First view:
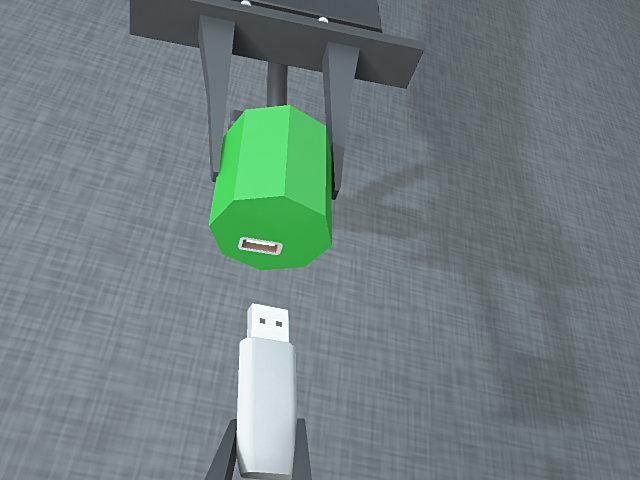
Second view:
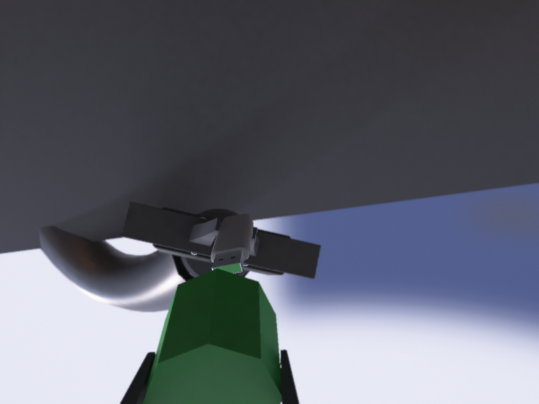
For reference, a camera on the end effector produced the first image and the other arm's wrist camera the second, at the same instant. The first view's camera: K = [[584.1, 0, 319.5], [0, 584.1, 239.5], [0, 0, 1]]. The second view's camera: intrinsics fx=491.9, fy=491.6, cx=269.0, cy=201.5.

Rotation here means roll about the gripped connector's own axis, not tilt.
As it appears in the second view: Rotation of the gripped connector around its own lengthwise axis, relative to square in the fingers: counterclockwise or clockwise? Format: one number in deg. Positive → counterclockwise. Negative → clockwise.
27

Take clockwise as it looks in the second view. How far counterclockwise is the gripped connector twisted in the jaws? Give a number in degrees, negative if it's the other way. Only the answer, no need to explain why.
27

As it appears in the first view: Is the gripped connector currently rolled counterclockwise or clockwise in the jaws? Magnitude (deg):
clockwise, 27°

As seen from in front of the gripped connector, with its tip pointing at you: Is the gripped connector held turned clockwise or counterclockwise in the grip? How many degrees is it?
counterclockwise, 27°
